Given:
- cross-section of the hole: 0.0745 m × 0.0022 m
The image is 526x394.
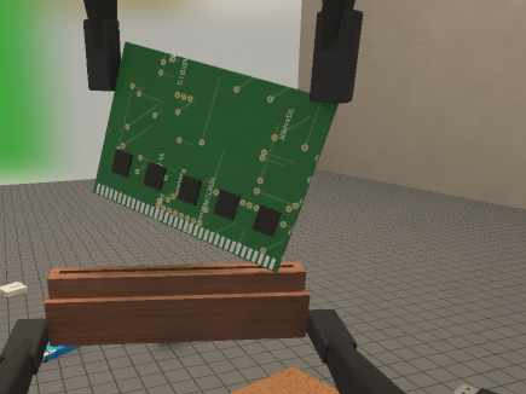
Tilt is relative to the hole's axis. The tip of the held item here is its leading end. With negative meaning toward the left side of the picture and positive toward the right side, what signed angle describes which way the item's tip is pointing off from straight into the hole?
-16.0°
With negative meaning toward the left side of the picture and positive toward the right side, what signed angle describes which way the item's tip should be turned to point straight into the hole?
+16.0°
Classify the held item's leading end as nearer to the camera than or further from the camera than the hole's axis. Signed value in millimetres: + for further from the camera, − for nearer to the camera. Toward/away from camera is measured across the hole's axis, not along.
+12.9
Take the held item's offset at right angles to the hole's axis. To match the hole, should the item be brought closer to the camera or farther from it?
Closer
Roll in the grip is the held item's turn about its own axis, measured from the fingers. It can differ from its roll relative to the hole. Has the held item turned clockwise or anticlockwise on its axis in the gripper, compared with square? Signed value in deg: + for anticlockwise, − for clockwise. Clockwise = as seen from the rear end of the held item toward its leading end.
+1.7
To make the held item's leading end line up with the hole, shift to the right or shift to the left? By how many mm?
Left, 0.1 mm
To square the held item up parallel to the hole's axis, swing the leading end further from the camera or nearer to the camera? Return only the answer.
Further
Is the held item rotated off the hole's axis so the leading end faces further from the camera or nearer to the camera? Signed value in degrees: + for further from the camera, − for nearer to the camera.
-2.8
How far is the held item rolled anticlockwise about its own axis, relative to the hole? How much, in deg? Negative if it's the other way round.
-34.8
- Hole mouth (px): (178, 269)
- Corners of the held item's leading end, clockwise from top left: (96, 193), (99, 193), (273, 270), (271, 271)
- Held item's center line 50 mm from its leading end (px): (221, 72)
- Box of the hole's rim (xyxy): [61, 264, 291, 273]
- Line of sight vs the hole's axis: 67.3°
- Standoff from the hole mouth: 9.0 mm
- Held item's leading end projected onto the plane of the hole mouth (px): (178, 254)
